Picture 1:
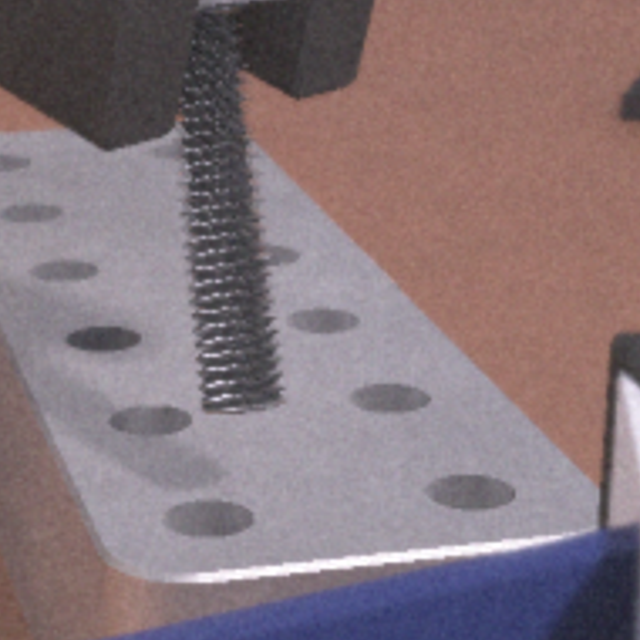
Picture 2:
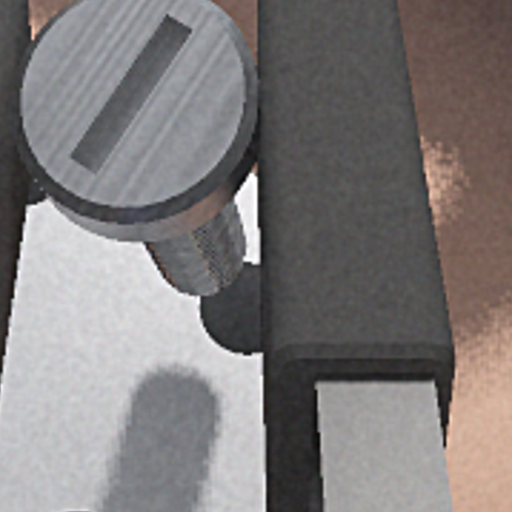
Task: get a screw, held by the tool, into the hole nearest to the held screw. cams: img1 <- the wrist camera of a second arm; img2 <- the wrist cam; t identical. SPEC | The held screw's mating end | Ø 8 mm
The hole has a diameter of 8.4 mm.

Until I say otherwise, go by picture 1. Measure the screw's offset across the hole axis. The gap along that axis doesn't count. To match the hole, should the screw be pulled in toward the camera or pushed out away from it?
Pulled in
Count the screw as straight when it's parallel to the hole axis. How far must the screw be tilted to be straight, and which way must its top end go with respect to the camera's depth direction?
13 degrees, top end toward the camera
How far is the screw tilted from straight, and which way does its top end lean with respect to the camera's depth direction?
13 degrees, top end away from the camera
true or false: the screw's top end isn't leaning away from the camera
false
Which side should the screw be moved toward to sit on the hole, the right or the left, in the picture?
left
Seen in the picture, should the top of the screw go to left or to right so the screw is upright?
right
